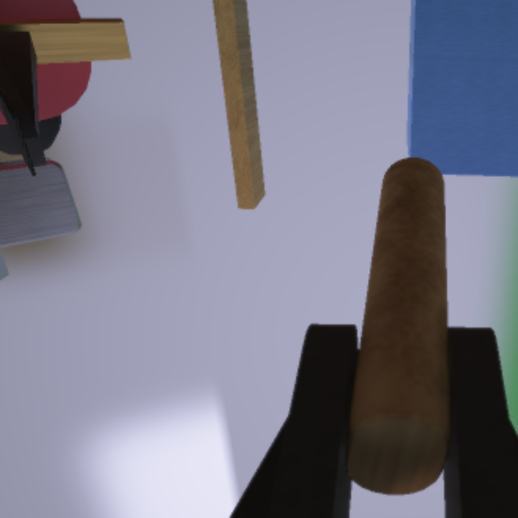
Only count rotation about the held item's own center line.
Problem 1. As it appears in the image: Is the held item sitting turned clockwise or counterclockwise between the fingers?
Clockwise
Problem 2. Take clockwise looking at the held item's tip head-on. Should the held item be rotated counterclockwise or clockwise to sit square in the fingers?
Clockwise
